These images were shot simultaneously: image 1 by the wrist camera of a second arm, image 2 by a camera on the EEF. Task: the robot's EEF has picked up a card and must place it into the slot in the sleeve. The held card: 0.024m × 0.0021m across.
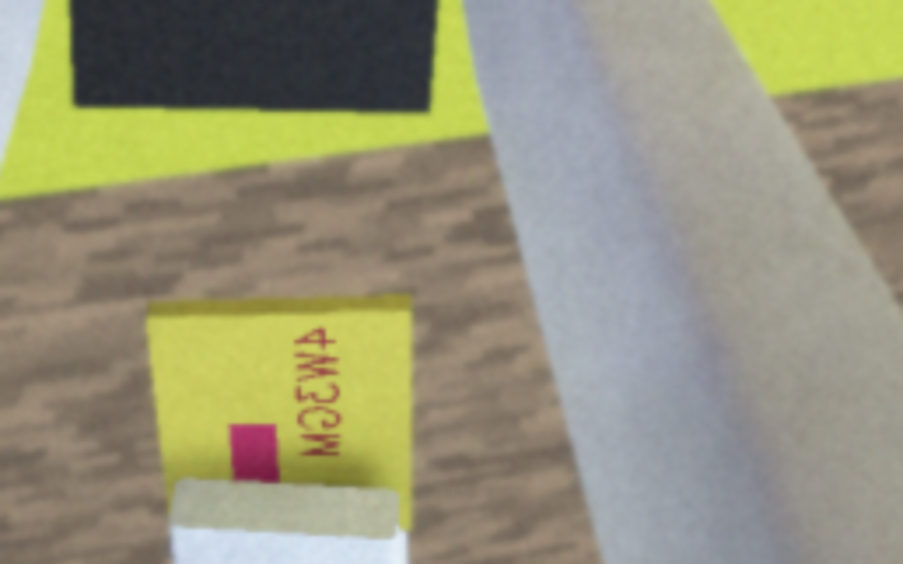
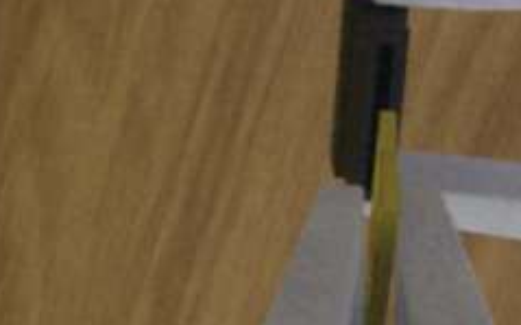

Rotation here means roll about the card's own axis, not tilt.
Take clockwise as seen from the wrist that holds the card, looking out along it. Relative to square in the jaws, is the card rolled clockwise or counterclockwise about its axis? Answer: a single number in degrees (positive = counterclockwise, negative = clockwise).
-5
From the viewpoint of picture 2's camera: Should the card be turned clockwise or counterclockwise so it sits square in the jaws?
counterclockwise
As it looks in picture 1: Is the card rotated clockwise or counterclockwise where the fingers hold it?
counterclockwise
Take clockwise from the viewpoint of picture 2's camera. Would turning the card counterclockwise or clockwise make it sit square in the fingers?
counterclockwise
